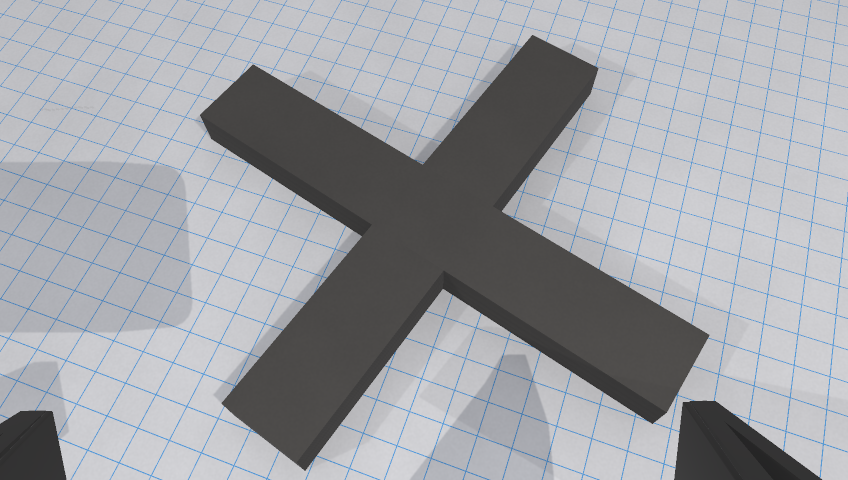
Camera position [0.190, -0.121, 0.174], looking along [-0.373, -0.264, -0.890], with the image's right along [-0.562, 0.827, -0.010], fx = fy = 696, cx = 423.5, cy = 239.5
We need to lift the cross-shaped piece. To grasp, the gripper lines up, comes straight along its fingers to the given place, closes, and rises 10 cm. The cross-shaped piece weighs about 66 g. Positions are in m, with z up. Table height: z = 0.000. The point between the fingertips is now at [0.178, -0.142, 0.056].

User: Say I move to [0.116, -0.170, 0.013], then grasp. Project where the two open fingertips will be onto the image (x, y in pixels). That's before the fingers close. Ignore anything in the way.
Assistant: [239, 220] and [626, 214]

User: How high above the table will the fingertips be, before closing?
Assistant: 0.013 m

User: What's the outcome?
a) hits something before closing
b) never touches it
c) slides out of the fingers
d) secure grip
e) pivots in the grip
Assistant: c

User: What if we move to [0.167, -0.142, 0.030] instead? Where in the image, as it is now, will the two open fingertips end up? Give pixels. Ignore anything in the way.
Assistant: [161, 430] and [660, 423]

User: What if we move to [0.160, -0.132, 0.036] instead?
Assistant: [211, 423] and [729, 415]

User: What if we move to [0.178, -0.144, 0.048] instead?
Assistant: [72, 452] and [651, 443]

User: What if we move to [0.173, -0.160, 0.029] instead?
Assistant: [77, 406] and [564, 399]

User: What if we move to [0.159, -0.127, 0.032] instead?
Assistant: [238, 436] and [747, 429]
